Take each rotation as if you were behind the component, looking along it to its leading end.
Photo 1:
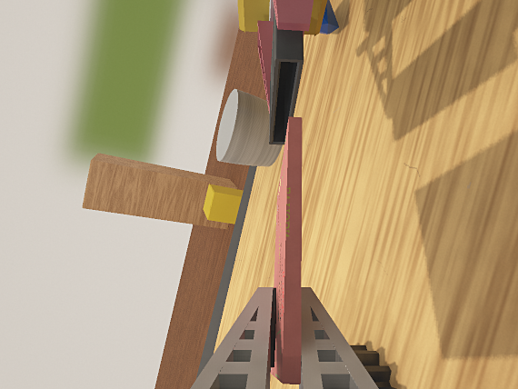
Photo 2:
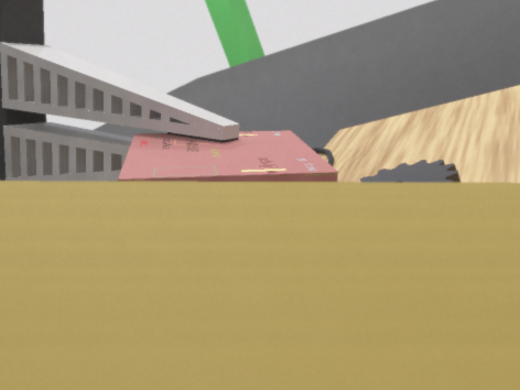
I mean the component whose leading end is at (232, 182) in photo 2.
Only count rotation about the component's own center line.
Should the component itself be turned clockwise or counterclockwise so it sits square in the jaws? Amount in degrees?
4 degrees counterclockwise

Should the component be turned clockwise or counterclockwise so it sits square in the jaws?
Counterclockwise

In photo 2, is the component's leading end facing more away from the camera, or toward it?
Toward
